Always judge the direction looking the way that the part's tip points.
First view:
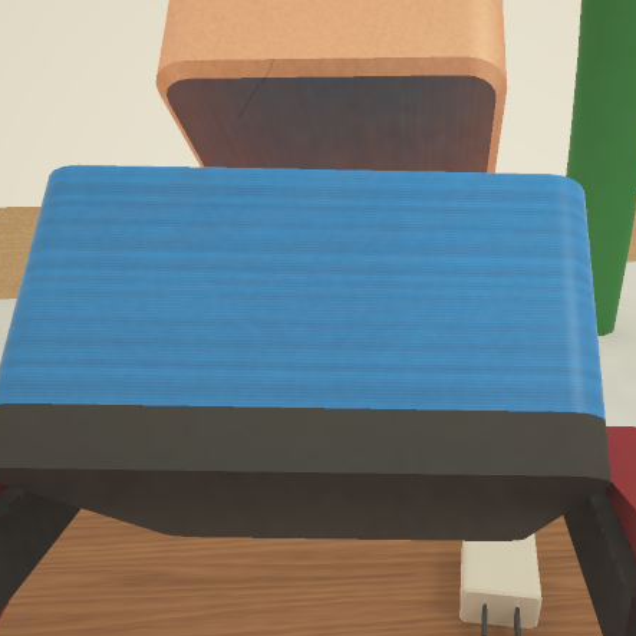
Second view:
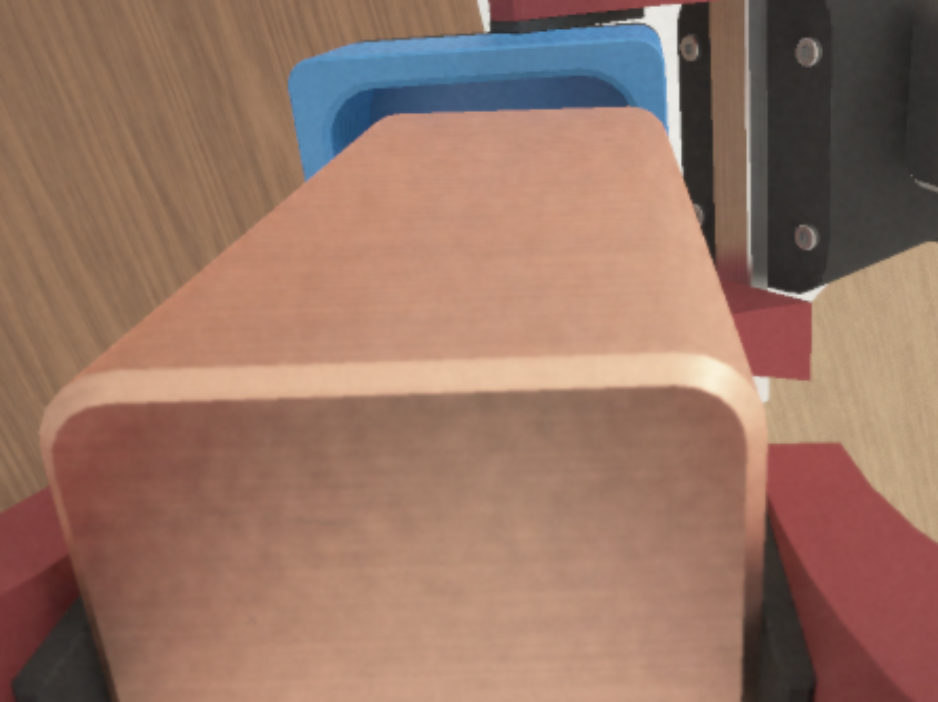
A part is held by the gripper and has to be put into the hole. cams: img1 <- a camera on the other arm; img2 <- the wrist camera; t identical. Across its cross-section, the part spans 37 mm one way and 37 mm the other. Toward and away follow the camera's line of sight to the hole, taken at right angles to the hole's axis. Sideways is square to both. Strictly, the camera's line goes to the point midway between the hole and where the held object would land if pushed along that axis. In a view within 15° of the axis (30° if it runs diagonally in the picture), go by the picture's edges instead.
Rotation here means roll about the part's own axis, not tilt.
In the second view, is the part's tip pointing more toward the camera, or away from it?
away
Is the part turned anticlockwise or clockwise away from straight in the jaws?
anticlockwise
